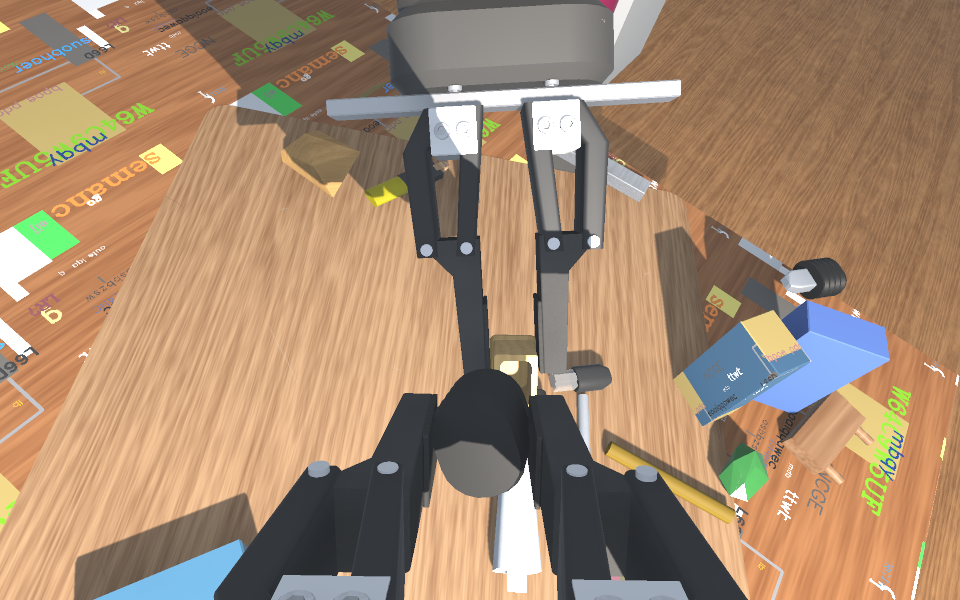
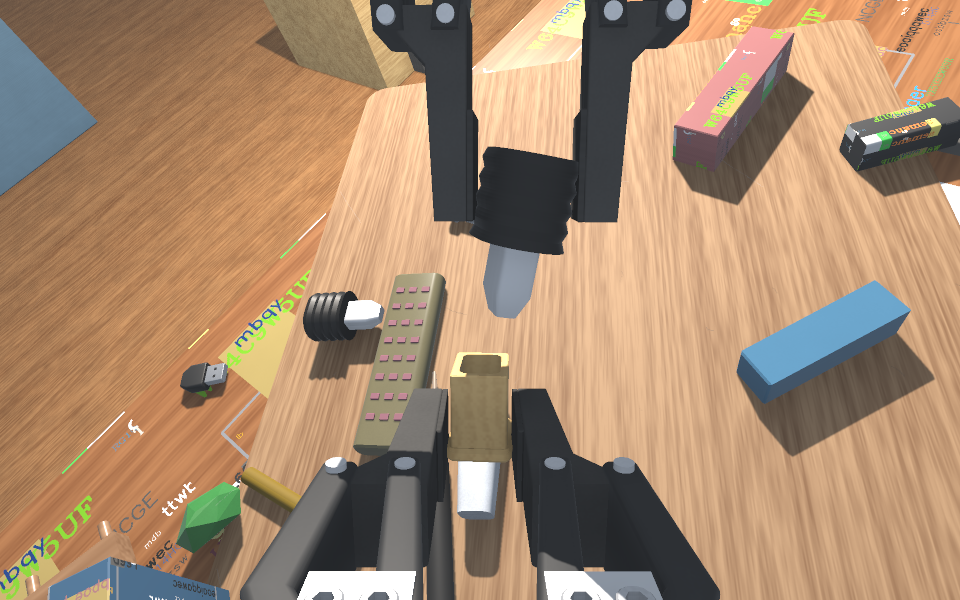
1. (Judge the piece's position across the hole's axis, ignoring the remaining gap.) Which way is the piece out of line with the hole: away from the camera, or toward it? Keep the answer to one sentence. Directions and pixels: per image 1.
It is out of line toward the camera.
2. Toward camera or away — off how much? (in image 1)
2 mm toward the camera.
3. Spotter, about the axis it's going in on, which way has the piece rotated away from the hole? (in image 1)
Counterclockwise
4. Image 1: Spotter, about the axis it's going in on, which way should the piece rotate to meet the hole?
Clockwise
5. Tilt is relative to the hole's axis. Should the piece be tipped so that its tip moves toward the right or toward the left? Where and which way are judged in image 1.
Its tip should move toward the left.
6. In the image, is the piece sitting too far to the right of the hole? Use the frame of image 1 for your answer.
No
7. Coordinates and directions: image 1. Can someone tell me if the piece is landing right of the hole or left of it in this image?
It's landing left of it.
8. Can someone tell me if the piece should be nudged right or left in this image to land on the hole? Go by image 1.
It should be nudged right.
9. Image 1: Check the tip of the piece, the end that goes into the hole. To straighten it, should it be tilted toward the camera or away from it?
Toward the camera
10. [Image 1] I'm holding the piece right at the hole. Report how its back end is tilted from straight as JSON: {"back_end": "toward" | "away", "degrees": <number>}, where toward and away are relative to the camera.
{"back_end": "toward", "degrees": 1.6}
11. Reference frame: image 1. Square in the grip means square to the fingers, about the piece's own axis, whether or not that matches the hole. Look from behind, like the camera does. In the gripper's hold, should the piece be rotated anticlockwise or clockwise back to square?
It should be rotated clockwise by 19.0 degrees.
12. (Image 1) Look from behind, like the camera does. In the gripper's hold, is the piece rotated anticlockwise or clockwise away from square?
It's rotated anticlockwise by 19.0 degrees.
